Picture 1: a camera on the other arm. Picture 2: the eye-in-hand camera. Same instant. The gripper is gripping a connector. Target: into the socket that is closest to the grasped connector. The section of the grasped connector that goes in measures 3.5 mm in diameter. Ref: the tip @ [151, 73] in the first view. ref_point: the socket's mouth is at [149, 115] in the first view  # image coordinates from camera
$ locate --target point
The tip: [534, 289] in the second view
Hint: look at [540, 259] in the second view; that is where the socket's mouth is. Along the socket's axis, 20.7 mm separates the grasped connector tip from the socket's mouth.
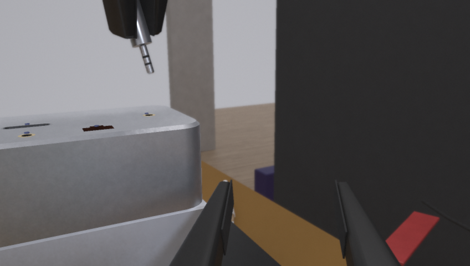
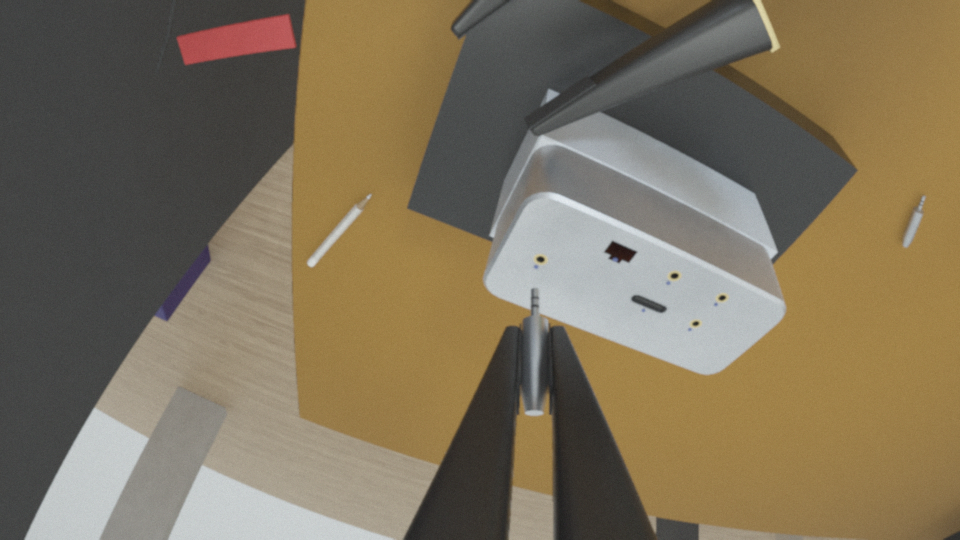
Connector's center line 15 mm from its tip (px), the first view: [141, 42]
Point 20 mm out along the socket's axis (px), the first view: [146, 74]
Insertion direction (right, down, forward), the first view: [0.01, 0.97, 0.23]
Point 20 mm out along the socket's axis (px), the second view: [535, 293]
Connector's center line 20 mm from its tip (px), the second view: [535, 336]
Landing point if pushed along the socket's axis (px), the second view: [540, 253]
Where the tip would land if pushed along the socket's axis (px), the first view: [153, 115]
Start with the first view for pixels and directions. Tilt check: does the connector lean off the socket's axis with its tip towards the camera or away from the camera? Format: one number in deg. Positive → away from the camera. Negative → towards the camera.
-7
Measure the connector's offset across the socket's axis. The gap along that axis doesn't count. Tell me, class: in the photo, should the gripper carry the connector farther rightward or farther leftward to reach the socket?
It should carry it farther leftward.
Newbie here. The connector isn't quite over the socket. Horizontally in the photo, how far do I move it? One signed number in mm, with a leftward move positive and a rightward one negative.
+2.2 mm
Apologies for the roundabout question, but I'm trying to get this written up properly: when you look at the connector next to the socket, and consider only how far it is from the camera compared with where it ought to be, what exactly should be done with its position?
Move it farther from the camera
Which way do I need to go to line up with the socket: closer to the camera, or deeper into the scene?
Deeper into the scene.
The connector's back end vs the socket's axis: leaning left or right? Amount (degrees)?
14° left
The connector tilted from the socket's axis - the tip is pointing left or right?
Right
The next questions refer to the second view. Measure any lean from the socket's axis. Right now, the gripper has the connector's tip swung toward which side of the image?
Left
